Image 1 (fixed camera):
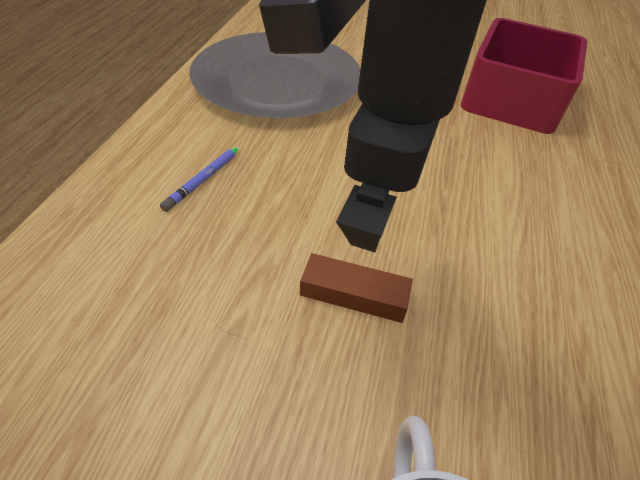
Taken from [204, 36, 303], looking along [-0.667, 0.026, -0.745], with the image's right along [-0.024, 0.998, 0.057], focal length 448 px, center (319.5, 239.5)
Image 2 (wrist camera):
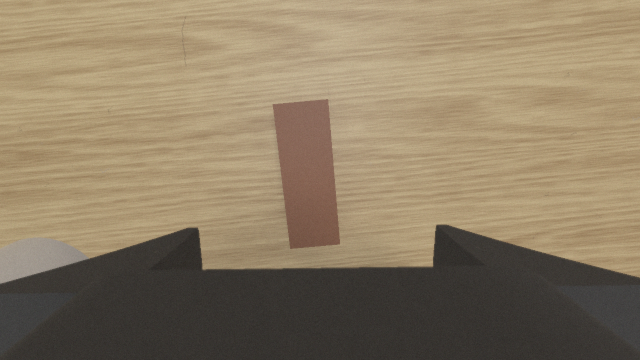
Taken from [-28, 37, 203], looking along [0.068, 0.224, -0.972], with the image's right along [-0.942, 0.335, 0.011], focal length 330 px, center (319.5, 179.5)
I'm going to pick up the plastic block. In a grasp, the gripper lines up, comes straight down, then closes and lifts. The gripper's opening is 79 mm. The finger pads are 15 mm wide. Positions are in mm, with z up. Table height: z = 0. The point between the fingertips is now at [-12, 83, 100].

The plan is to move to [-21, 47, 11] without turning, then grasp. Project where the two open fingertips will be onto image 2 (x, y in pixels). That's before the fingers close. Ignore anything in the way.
[242, 122] and [379, 121]

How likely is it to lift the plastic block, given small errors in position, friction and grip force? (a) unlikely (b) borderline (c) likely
c

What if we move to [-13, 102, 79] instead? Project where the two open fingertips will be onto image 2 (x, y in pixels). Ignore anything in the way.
[239, 265] and [430, 263]

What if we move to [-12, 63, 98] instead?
[177, 193] and [416, 190]

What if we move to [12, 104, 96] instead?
[169, 312] and [382, 309]

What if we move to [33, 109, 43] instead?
[180, 270] and [328, 268]
